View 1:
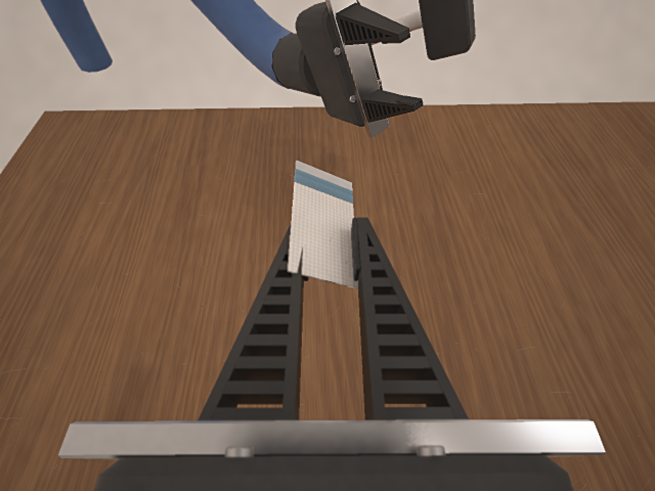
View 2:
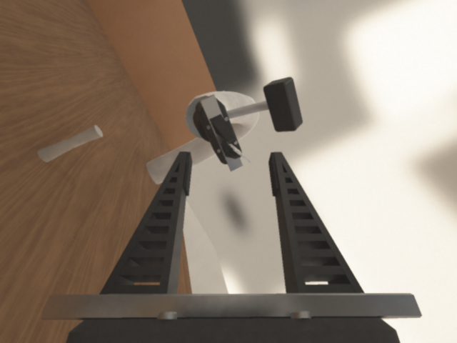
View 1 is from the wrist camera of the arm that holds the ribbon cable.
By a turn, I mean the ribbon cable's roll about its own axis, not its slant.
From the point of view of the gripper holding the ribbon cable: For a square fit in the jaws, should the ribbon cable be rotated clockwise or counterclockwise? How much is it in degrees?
counterclockwise, 28 degrees
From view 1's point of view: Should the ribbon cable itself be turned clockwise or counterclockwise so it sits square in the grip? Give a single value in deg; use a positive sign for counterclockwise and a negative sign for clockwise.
28
